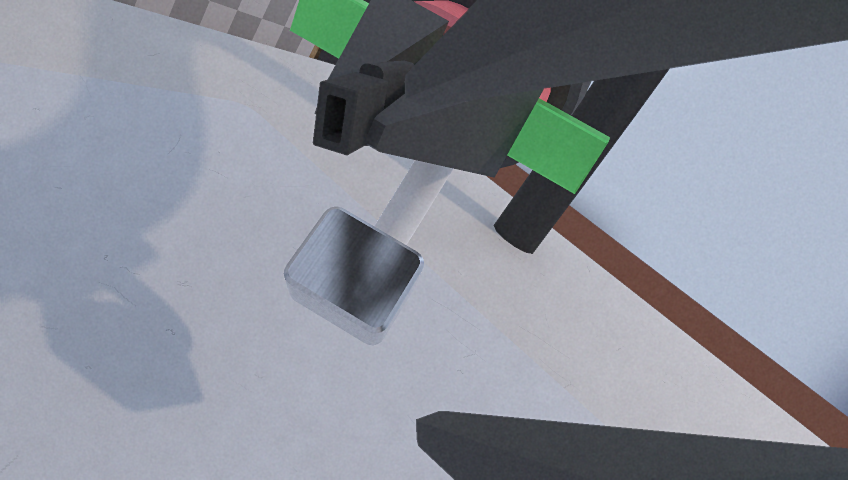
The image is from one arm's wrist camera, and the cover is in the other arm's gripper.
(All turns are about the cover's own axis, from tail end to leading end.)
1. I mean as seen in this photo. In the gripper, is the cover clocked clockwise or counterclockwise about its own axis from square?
counterclockwise
